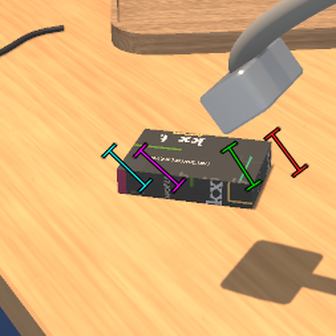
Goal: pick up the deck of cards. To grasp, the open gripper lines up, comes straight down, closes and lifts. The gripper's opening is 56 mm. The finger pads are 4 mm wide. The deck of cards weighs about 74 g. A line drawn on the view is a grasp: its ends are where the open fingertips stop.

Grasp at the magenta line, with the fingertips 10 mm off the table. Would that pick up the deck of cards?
No.
